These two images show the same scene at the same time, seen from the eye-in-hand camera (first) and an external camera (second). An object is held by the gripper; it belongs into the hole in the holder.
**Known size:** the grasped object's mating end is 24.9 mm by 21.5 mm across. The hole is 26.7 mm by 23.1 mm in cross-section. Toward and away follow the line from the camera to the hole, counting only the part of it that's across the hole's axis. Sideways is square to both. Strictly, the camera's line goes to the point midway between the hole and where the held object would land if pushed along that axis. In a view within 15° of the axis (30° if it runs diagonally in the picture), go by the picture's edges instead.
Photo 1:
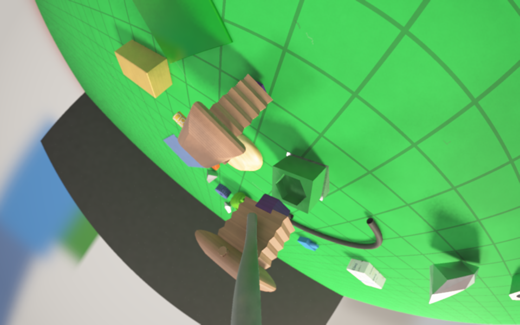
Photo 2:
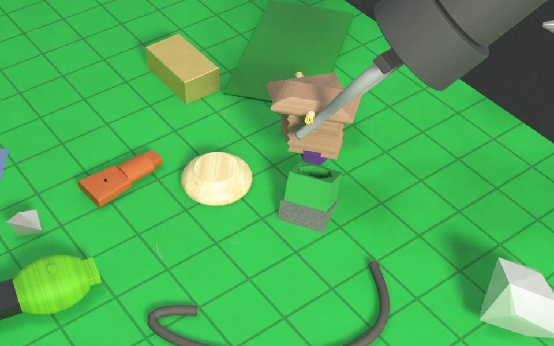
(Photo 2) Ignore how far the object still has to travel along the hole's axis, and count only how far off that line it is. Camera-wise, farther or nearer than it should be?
Nearer
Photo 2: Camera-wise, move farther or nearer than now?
Farther
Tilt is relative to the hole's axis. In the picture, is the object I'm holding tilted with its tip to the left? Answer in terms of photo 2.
No
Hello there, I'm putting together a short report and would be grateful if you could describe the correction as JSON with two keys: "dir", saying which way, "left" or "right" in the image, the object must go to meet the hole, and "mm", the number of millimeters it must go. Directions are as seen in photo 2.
{"dir": "right", "mm": 3}
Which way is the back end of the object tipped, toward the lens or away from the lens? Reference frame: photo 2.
Toward the lens
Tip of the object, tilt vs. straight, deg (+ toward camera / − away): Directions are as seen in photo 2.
-24°
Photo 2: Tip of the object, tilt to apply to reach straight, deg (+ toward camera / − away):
24°
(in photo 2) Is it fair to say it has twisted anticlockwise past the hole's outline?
Yes
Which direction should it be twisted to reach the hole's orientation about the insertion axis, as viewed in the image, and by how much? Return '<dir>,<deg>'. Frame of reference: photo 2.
clockwise,5
